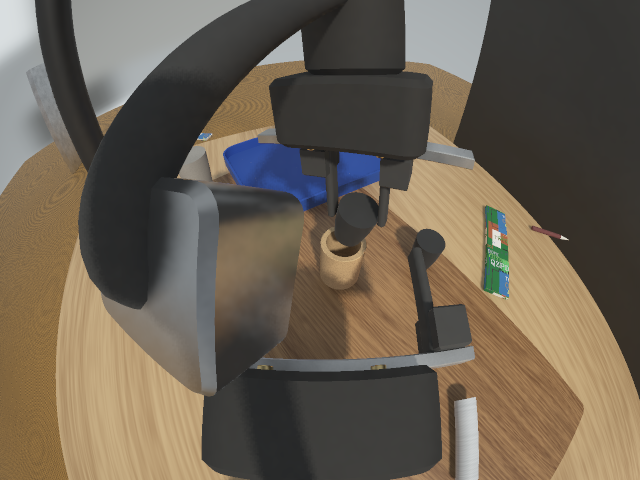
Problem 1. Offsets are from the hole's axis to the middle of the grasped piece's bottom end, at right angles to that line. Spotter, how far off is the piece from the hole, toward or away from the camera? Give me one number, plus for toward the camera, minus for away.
-4 mm
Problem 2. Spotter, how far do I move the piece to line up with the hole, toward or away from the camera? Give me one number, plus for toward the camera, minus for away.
+4 mm
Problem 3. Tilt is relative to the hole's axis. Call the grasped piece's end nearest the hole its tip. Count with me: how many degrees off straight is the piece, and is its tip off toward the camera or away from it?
10 degrees, away from the camera.
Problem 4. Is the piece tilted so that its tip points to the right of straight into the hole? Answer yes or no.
no
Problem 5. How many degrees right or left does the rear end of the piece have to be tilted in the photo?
8° left.
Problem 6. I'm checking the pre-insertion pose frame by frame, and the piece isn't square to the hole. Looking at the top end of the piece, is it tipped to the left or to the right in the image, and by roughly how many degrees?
To the right, about 8°
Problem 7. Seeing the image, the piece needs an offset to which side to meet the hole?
The left
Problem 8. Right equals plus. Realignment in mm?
-2 mm
